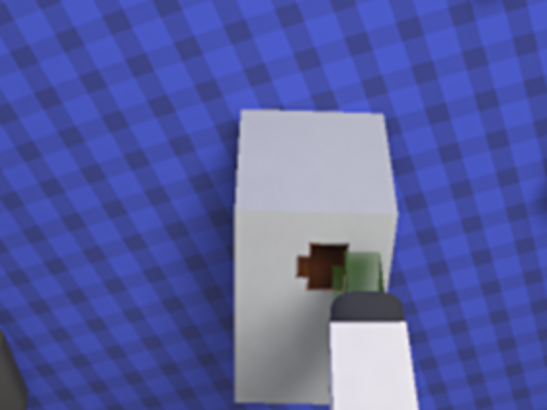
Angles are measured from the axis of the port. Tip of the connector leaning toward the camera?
No
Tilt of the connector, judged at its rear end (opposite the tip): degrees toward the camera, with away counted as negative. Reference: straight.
8°
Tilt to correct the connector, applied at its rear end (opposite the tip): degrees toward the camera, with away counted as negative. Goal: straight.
-8°
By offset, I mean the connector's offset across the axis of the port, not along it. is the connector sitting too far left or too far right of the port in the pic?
too far right
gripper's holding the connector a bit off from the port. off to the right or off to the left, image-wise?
to the right
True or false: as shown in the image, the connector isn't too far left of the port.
True
